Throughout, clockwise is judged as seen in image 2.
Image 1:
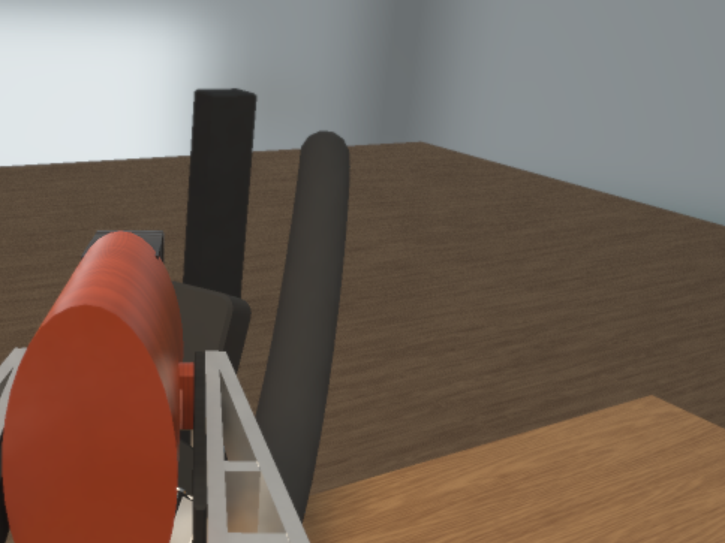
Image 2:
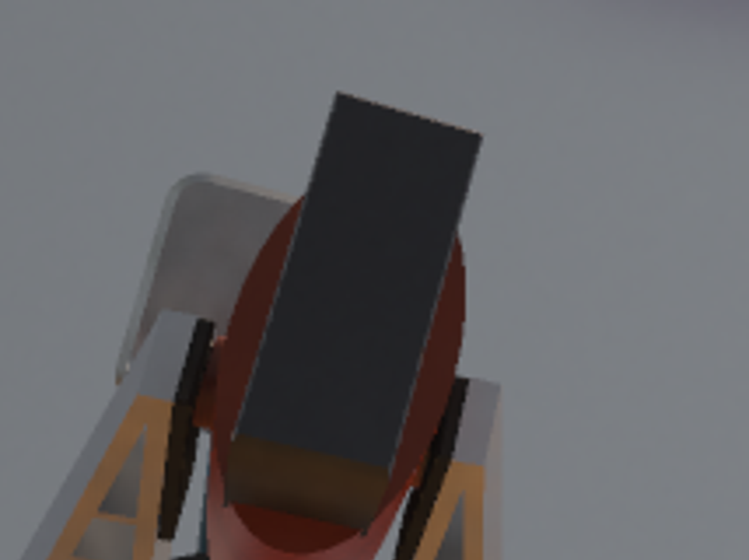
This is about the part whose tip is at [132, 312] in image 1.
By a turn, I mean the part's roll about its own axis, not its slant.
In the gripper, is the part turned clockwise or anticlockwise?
clockwise
